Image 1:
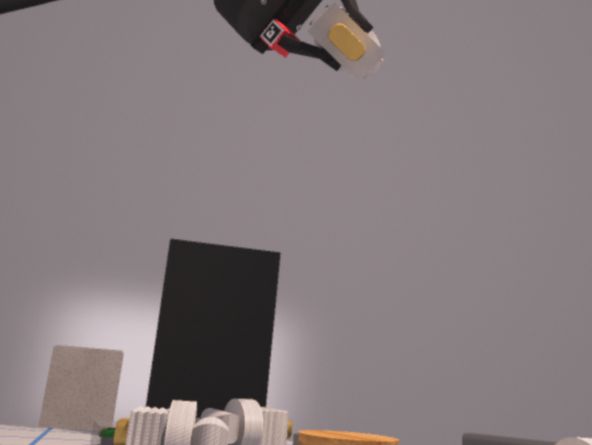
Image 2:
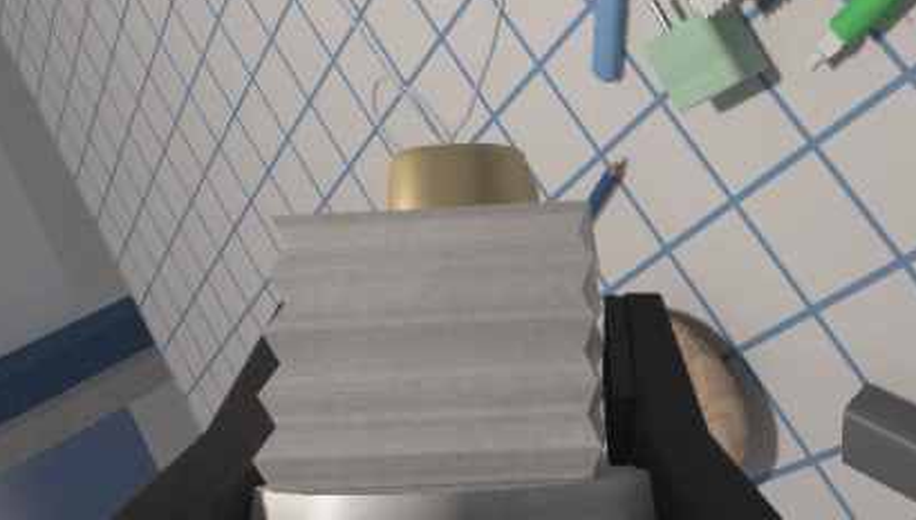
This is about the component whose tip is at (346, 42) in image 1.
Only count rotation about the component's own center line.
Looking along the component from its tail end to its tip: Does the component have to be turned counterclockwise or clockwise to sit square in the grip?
clockwise
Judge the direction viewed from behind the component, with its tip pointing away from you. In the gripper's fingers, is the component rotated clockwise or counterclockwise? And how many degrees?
counterclockwise, 4°
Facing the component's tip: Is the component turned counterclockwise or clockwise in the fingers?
clockwise
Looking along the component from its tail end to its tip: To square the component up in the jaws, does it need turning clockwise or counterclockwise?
clockwise
